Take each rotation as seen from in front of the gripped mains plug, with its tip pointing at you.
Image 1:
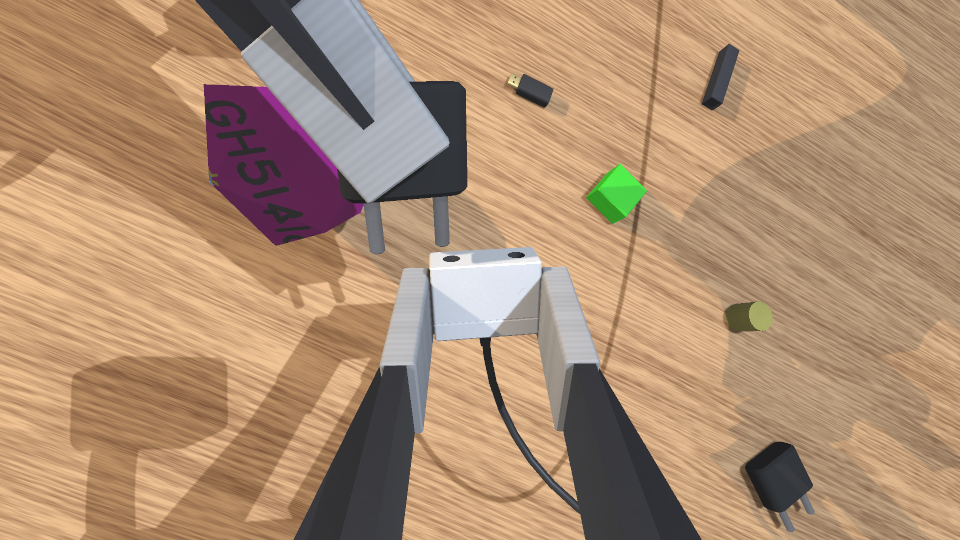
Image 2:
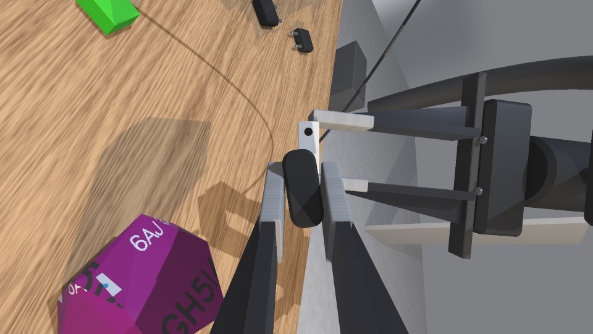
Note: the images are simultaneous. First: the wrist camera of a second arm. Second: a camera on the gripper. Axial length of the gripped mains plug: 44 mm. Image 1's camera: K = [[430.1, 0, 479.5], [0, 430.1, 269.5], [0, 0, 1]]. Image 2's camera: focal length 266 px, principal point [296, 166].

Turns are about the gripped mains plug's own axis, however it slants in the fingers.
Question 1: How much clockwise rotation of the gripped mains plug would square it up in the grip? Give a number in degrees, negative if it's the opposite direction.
-8.8
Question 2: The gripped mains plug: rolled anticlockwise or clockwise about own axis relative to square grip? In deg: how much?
8.8 degrees clockwise
